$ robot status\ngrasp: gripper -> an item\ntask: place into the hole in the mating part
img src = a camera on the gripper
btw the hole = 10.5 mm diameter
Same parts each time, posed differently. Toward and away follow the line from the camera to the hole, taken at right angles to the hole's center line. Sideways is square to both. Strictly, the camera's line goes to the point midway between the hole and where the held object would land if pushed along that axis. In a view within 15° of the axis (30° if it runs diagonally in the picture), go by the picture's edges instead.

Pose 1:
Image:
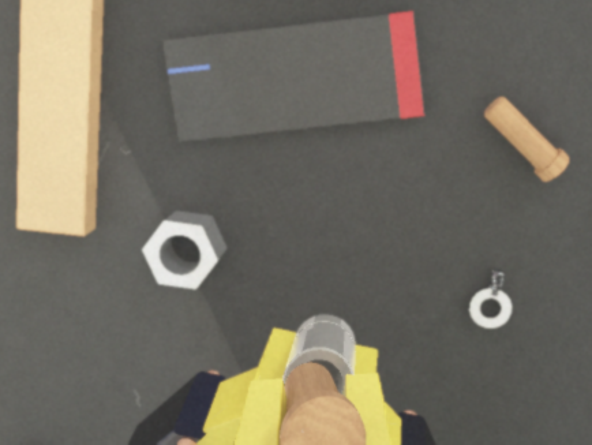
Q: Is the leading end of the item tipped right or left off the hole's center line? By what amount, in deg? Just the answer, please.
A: left, 7°

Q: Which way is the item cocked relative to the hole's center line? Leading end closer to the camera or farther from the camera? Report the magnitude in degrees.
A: farther, 10°

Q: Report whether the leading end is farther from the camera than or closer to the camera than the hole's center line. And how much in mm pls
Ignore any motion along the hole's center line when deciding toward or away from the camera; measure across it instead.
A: 0 mm

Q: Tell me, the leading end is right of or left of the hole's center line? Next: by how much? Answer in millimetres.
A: left, 2 mm

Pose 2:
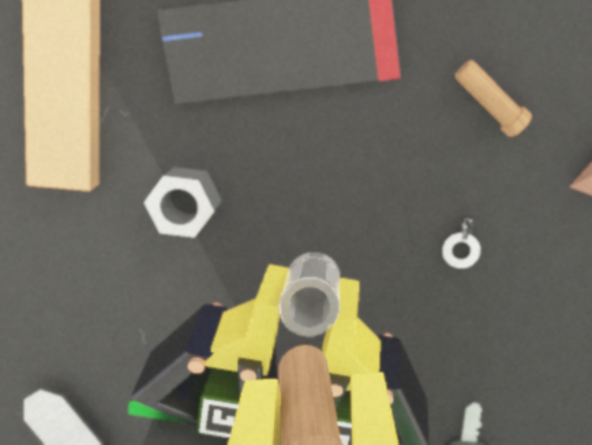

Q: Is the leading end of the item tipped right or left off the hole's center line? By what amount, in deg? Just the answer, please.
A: left, 8°

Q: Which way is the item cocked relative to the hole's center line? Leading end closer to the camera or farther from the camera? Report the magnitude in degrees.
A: closer, 7°

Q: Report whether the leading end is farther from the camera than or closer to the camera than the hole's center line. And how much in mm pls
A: farther, 2 mm

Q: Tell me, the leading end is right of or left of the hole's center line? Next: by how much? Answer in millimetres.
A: 0 mm

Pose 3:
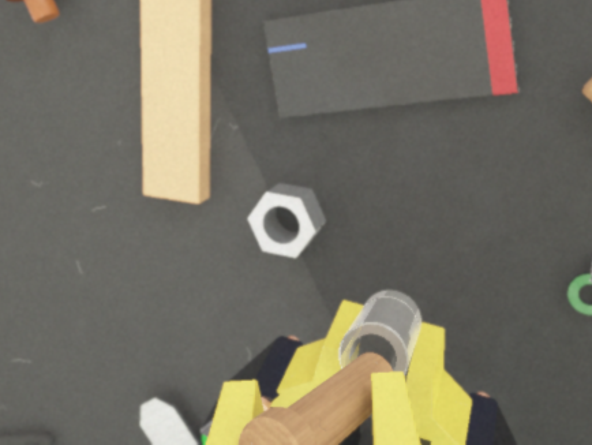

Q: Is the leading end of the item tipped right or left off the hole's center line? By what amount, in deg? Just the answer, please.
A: right, 16°

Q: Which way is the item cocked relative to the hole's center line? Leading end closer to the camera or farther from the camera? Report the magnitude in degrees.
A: closer, 8°

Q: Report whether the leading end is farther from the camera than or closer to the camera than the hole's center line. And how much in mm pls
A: farther, 1 mm

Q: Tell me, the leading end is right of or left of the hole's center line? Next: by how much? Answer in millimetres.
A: right, 2 mm

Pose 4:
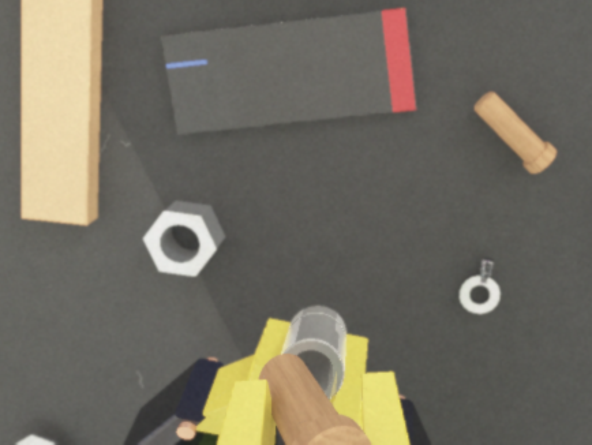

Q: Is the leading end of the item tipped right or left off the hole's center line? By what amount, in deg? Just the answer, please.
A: left, 21°

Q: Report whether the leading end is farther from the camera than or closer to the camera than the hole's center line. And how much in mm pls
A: closer, 3 mm

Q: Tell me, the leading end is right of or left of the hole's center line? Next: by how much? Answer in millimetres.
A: left, 6 mm

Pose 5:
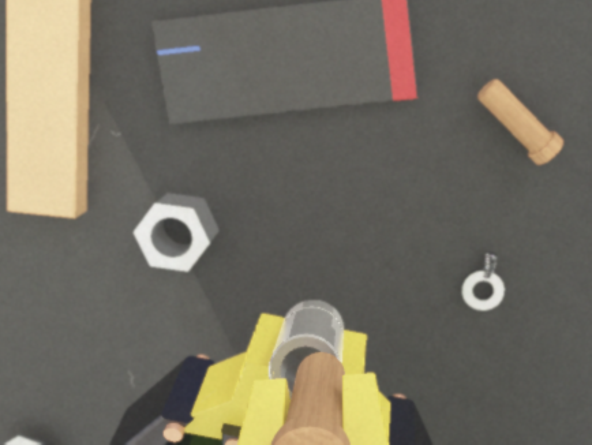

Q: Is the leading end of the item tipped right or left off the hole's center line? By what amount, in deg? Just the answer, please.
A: 0°

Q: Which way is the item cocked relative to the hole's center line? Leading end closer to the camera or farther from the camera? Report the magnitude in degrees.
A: 0°

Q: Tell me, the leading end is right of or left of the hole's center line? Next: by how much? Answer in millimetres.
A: right, 4 mm
